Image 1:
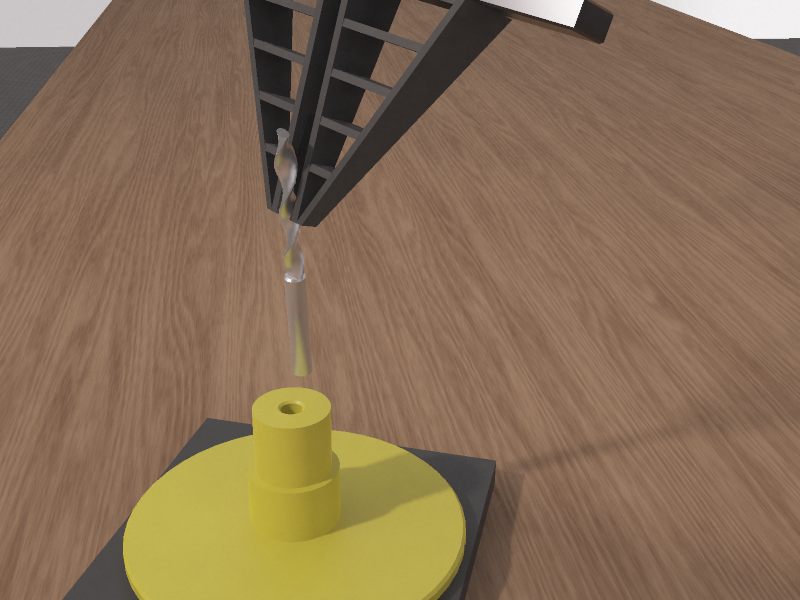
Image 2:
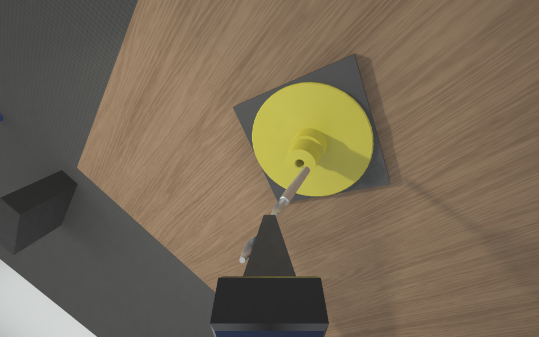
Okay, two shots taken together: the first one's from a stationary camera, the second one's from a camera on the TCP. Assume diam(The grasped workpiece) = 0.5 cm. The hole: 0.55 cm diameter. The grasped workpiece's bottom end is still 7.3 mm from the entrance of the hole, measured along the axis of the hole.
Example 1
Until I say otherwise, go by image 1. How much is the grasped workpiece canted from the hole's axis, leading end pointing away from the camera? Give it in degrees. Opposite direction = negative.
+11

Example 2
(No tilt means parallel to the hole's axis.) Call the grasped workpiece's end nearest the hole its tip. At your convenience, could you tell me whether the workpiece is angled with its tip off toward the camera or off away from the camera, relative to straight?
Away

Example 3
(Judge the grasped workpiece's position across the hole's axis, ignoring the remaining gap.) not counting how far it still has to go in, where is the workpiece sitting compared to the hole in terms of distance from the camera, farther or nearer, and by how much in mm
farther, 5 mm

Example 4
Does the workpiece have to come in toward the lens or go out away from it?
in

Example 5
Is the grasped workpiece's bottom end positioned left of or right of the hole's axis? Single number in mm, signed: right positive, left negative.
+3

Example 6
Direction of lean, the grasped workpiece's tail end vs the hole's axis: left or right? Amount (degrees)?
Left, 2°

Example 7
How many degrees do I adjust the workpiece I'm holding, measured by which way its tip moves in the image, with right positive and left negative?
-2°

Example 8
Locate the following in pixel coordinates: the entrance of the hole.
(291, 407)

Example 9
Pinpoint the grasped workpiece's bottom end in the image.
(302, 371)

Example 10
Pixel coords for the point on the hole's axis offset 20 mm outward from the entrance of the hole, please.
(288, 335)

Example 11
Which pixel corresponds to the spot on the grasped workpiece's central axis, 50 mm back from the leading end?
(288, 196)

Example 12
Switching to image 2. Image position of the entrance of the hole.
(299, 164)

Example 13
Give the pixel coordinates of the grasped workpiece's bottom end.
(306, 169)

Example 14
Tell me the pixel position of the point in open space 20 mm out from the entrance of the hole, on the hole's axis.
(291, 180)

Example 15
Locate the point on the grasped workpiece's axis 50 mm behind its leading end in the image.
(262, 231)

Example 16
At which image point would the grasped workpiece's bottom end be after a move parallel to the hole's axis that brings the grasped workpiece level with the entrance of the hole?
(308, 163)

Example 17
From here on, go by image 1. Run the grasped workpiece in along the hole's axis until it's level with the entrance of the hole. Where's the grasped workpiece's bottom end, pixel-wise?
(303, 396)

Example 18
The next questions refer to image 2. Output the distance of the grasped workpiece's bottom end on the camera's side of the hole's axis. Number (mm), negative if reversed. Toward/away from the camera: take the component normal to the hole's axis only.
+3
